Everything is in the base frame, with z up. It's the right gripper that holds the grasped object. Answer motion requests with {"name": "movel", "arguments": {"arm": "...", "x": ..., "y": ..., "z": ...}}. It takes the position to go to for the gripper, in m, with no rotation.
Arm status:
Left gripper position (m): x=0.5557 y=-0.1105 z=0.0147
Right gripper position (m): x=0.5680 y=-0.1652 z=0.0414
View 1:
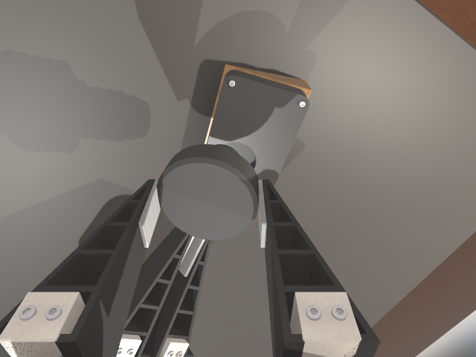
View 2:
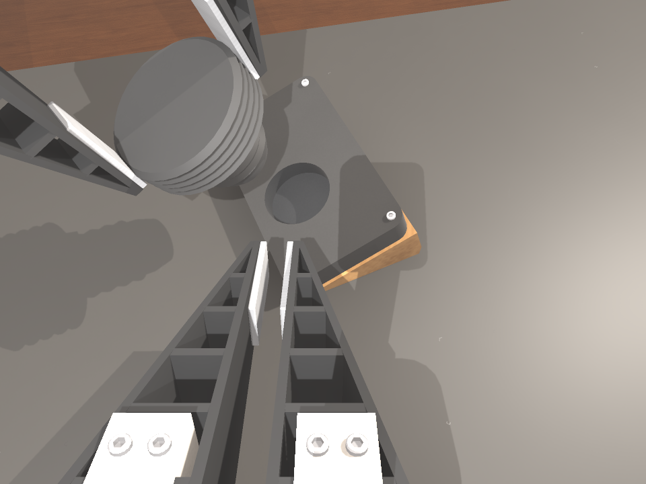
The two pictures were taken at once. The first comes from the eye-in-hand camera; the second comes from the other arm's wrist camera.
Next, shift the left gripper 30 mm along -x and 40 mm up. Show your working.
Now at x=0.5557 y=-0.1105 z=0.0147
Move by x=-0.0300 y=0.0000 z=0.0400
x: 0.5557 - 0.0300 = 0.5257
y: -0.1105 + 0.0000 = -0.1105
z: 0.0147 + 0.0400 = 0.0547
Final answer: {"name": "movel", "arguments": {"arm": "left", "x": 0.5257, "y": -0.1105, "z": 0.0547}}
